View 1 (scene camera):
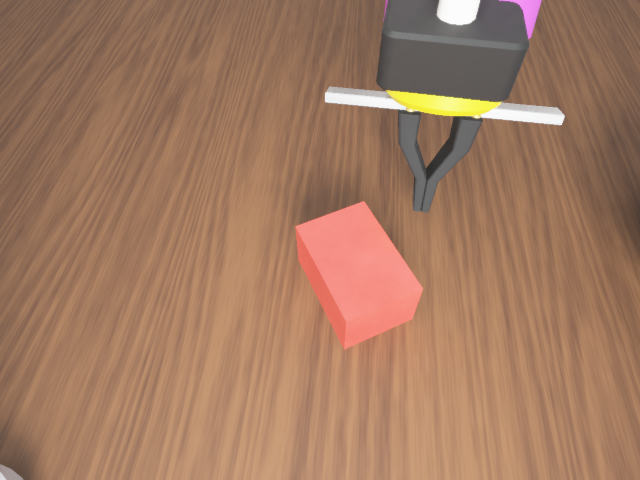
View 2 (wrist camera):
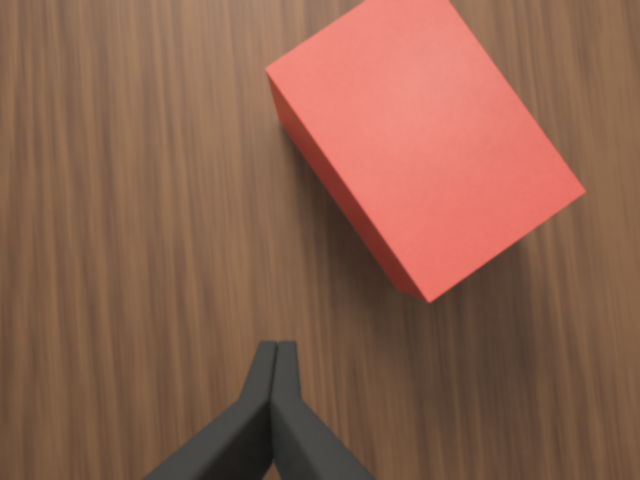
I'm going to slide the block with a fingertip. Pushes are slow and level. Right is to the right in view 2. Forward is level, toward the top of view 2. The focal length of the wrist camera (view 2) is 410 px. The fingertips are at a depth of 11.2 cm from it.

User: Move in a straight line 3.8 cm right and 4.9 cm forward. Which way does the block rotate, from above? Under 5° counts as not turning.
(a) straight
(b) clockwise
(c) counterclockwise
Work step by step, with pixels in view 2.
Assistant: The push goes from (279, 371) to (416, 193).
In view 2, it goes mostly up.
The center of mass is at (407, 150).
The push's line passes right of the center of mass.
Pushing up, right of the center of mass, turns it counterclockwise.
Answer: c
